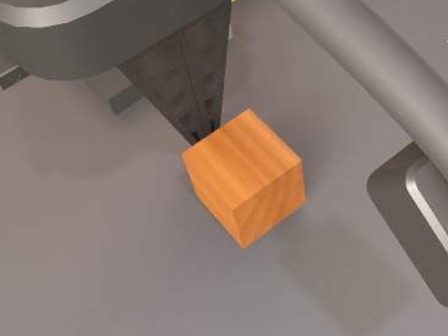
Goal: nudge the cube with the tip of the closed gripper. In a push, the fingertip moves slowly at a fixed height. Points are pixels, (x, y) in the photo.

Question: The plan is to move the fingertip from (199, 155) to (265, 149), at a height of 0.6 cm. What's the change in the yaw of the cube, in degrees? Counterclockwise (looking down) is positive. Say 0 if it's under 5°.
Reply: -22
